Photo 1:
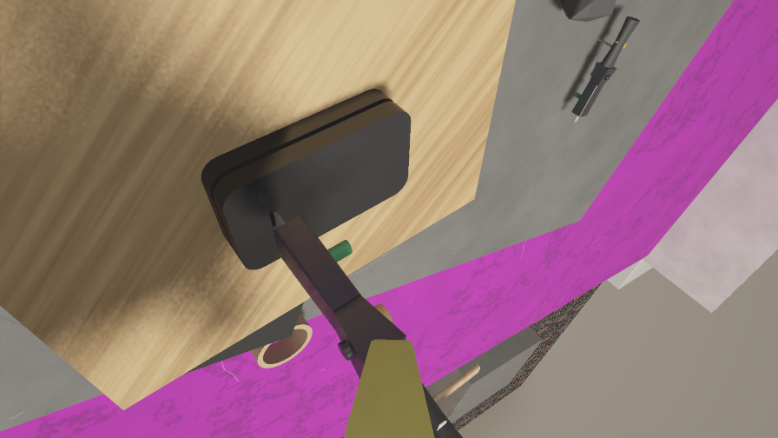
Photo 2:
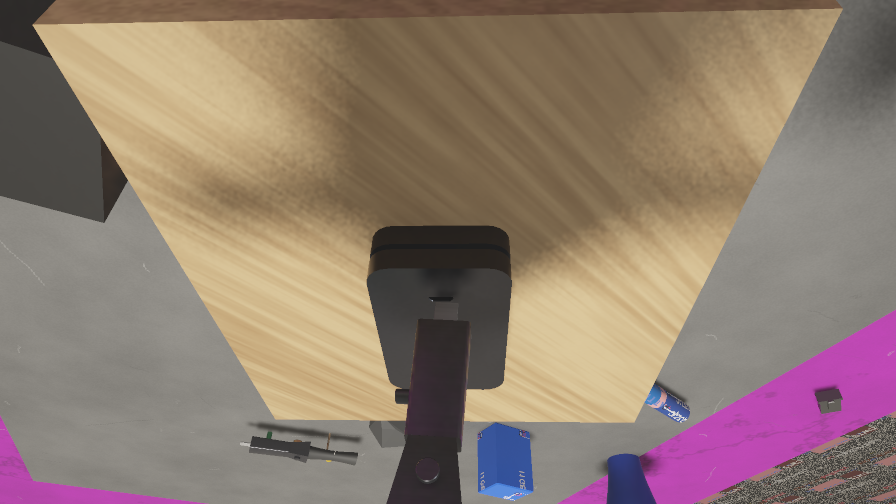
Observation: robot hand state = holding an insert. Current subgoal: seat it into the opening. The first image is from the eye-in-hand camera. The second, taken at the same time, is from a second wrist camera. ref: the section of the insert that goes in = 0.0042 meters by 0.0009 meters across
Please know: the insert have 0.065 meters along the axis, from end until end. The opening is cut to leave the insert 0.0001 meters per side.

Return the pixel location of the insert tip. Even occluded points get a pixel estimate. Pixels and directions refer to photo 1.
[276, 217]
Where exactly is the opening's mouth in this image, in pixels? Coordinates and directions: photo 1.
[274, 219]
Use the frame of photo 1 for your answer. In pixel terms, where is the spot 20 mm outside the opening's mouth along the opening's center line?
[325, 285]
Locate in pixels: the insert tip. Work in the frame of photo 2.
[447, 303]
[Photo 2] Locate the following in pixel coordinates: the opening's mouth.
[440, 299]
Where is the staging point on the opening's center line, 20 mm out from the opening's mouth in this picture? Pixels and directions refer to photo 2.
[437, 399]
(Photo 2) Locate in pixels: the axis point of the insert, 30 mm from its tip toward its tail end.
[430, 466]
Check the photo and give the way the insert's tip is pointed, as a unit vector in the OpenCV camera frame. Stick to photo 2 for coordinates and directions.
[0.08, -0.76, 0.64]
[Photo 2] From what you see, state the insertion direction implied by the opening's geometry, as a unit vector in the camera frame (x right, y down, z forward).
[0.02, -0.76, 0.65]
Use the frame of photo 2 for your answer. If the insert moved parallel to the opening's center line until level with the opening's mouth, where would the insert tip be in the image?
[447, 300]
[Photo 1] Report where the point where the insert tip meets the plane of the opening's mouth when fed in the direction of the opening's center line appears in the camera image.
[274, 215]
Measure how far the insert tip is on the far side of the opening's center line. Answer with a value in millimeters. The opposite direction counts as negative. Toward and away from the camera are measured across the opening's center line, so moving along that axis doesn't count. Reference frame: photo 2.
0.3
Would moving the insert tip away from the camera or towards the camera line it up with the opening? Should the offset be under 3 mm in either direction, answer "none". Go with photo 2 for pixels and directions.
none
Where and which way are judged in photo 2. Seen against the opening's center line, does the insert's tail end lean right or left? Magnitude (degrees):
Left, 3 degrees
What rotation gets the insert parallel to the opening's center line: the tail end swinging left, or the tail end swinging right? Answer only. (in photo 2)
Right
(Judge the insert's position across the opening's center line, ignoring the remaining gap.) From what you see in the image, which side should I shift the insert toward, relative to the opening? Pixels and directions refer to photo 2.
The left
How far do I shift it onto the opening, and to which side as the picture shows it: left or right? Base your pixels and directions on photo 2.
1.2 mm to the left
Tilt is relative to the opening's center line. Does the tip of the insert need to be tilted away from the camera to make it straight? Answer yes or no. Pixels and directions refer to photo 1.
yes
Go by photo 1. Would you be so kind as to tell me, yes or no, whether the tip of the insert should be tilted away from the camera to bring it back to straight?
Yes
